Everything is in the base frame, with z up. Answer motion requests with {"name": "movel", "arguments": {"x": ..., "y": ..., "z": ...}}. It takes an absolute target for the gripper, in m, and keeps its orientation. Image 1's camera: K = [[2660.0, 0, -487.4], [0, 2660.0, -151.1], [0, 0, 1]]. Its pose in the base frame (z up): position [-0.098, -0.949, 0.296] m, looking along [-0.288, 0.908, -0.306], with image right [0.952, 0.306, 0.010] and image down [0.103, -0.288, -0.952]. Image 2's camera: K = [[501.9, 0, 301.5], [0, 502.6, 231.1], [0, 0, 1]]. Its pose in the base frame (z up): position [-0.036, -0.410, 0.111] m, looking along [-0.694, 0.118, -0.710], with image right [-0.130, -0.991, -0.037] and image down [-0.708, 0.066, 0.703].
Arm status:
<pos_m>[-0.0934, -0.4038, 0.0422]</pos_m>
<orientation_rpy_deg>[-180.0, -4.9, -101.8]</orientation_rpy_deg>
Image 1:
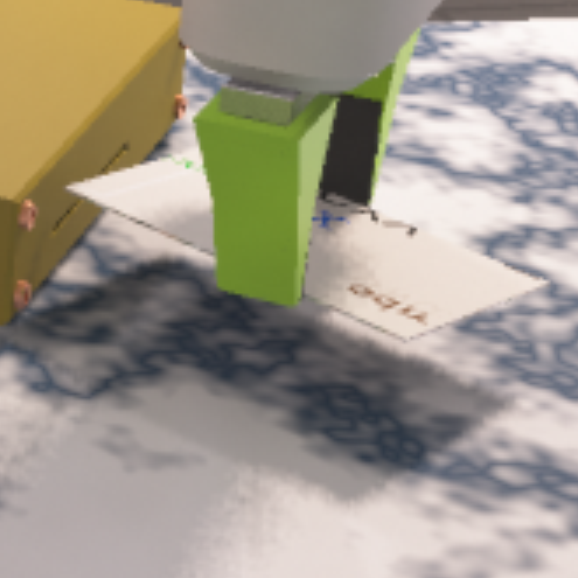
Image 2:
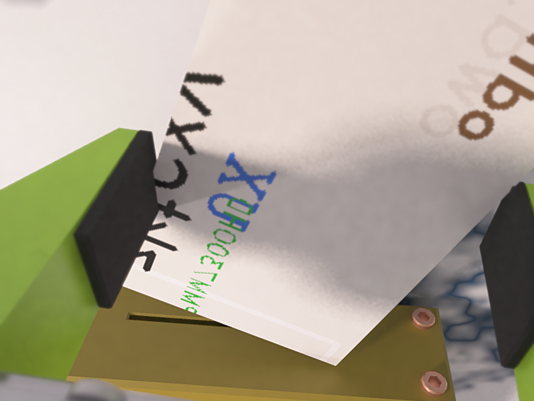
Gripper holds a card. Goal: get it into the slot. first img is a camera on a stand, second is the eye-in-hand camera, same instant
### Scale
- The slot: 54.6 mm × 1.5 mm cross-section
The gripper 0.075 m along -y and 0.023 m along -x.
{"name": "movel", "arguments": {"x": -0.1164, "y": -0.4788, "z": 0.0422}}
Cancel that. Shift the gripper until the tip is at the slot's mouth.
{"name": "movel", "arguments": {"x": -0.1038, "y": -0.4016, "z": 0.0344}}
